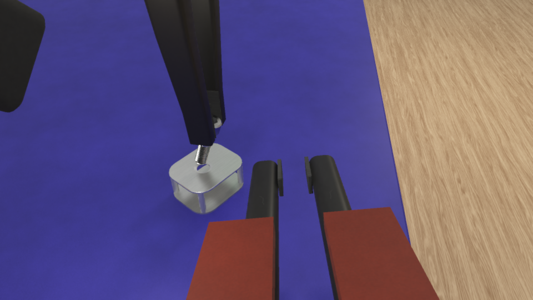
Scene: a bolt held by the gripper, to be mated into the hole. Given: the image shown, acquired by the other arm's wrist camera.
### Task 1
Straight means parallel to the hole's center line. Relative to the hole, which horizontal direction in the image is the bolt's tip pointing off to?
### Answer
Left

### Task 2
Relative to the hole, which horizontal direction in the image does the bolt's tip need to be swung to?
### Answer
Right

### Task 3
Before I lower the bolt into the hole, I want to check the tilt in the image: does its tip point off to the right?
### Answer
No

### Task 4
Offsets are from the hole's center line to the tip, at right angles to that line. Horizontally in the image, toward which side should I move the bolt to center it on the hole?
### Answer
The right.

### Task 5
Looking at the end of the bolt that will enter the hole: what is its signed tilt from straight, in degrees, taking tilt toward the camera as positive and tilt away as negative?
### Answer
-7°

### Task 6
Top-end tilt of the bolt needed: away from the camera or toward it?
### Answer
The top end needs tilting 7° away from the camera.

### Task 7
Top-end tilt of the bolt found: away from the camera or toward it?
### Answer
The top end is tilted 7° toward the camera.
